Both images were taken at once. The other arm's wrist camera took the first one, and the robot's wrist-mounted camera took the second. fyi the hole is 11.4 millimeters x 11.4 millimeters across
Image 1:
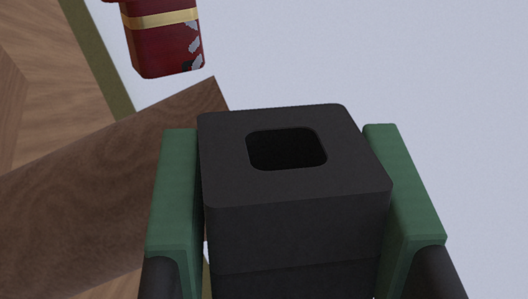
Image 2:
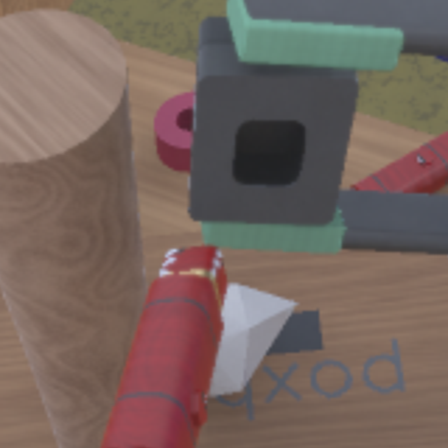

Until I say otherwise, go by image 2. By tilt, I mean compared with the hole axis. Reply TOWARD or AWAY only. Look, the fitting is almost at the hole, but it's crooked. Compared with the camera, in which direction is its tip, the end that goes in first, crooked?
TOWARD
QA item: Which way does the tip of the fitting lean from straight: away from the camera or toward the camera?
The tip leans 3.4° toward the camera.
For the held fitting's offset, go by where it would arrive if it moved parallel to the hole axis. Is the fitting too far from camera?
Yes
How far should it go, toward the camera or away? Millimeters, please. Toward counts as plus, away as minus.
+15.2 mm
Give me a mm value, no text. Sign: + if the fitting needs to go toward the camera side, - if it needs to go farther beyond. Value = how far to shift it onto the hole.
15.2
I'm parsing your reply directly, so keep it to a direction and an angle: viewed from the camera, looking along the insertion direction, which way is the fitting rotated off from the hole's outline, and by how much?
counterclockwise 16.2°
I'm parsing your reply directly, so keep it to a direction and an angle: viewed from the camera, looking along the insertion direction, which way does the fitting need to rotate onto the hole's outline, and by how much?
clockwise 16.2°
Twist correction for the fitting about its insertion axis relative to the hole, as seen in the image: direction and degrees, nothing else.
clockwise 16.2°
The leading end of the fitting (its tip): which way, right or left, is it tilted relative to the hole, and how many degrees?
Right, 8.8°
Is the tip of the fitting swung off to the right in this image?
Yes.
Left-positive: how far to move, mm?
-12.4 mm
